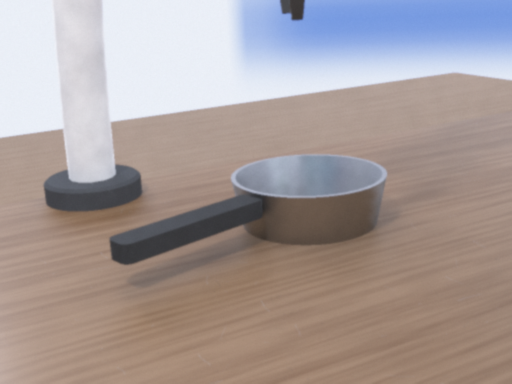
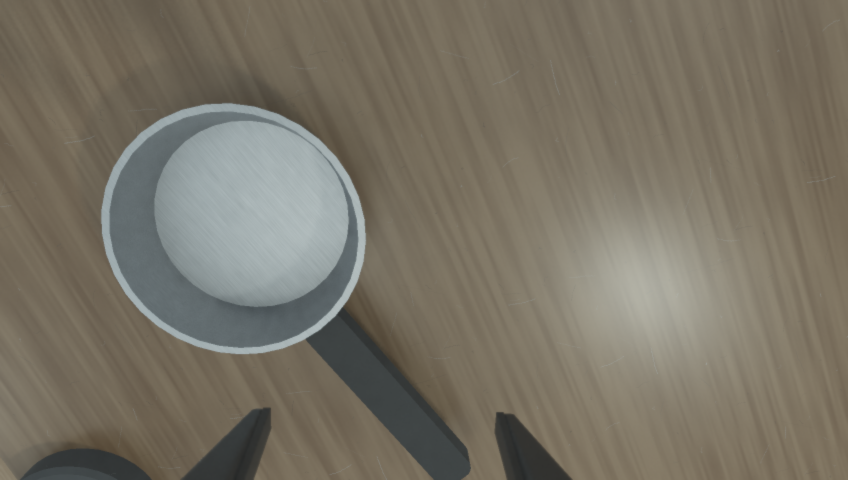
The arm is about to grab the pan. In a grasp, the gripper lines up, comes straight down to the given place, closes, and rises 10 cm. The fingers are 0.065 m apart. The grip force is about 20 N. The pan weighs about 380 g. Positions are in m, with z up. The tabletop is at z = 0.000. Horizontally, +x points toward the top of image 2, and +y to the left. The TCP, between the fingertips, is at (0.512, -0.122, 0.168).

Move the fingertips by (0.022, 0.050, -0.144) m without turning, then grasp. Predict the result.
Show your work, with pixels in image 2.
Open fingertips: (225, 220) and (355, 225)
Their height above the table: 0.024 m
Way in: a finger hits the pan at (356, 227).
Answer: A finger hits the pan on the way in.
